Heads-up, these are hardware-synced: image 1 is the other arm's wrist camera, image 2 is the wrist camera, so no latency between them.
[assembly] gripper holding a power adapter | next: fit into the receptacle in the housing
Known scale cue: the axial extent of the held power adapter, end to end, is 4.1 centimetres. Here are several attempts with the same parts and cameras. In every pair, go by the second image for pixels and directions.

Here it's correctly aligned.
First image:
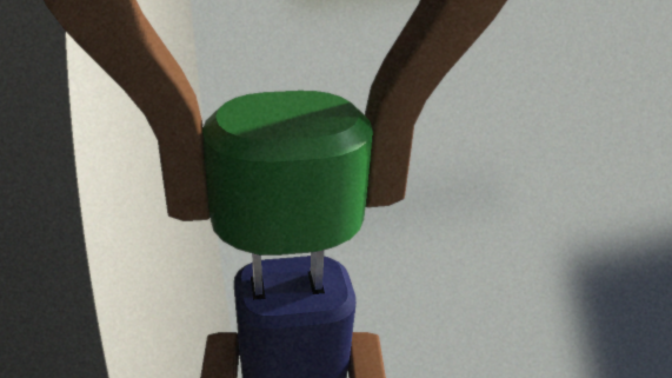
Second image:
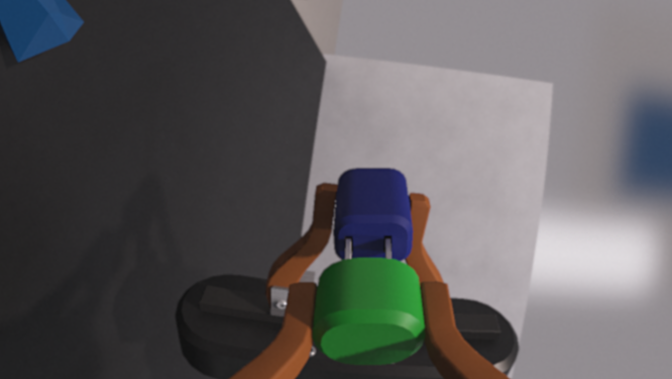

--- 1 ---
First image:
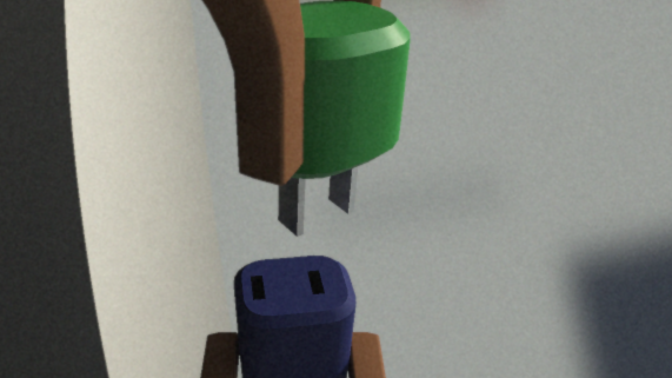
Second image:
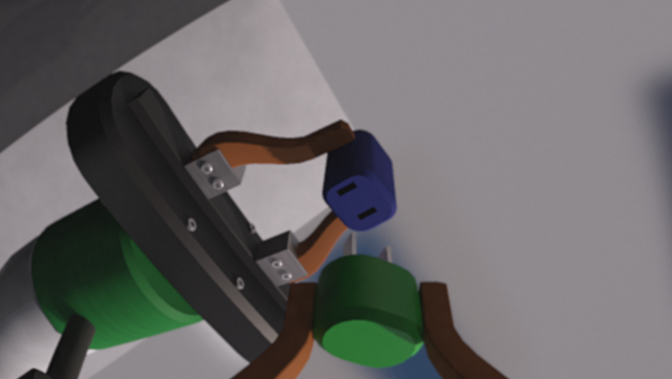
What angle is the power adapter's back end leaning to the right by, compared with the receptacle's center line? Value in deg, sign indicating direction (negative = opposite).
1
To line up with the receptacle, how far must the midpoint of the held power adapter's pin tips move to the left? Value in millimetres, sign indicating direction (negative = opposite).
3.5
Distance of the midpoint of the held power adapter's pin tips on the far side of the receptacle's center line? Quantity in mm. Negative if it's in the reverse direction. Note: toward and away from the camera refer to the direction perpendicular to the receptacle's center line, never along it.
4.8
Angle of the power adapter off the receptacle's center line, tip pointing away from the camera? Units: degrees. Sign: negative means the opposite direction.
0
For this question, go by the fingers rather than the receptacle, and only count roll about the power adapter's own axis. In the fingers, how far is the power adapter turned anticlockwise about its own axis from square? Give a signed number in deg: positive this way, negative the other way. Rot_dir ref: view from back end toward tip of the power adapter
-29

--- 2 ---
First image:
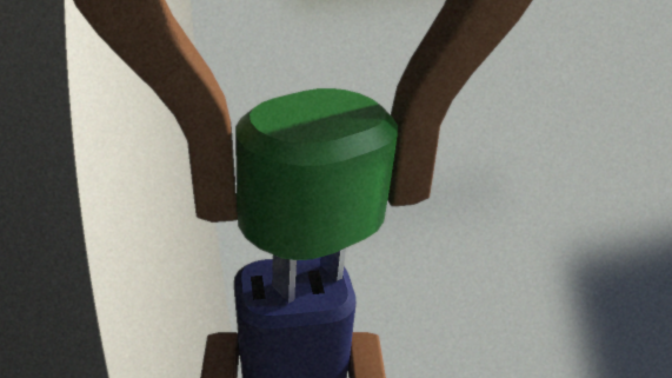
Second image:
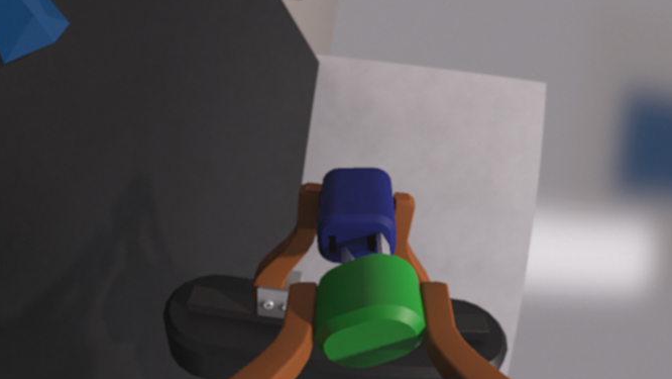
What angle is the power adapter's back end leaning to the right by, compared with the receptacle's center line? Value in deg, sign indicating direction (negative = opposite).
2
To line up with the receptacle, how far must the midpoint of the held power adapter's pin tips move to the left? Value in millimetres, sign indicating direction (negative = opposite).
4.4
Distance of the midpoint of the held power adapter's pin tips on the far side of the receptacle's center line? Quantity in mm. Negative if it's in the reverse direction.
0.4
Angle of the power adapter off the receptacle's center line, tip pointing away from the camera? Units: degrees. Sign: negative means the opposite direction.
0
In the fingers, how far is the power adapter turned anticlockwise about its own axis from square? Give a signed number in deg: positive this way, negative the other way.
26

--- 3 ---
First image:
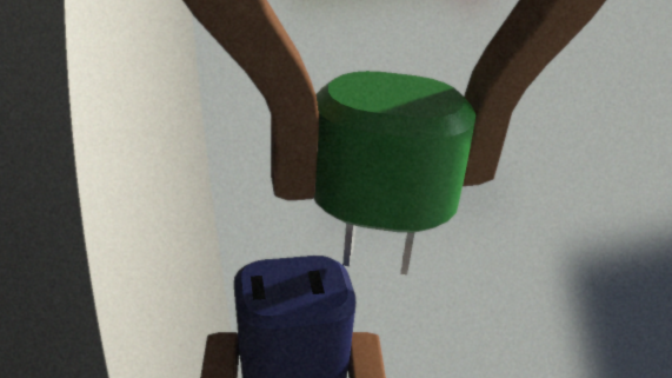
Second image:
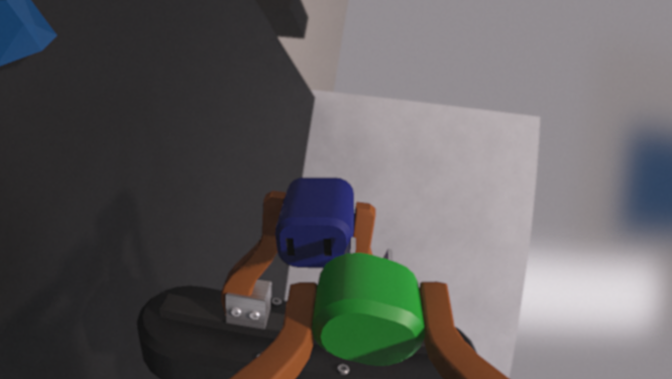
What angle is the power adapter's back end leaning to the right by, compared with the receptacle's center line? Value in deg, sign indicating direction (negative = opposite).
0
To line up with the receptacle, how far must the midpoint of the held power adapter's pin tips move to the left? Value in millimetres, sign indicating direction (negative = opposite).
19.8
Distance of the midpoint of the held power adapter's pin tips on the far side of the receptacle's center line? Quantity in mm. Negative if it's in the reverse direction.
-3.3
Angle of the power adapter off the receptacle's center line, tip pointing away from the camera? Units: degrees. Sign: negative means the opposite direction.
0
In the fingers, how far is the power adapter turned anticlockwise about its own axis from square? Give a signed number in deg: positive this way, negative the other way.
-22
